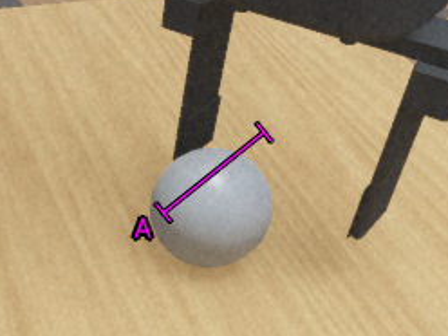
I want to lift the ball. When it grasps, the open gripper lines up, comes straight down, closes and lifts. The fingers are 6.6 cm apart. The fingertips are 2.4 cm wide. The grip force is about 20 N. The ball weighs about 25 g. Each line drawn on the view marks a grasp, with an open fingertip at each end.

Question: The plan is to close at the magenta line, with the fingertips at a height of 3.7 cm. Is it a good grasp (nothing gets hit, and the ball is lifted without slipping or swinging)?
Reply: No
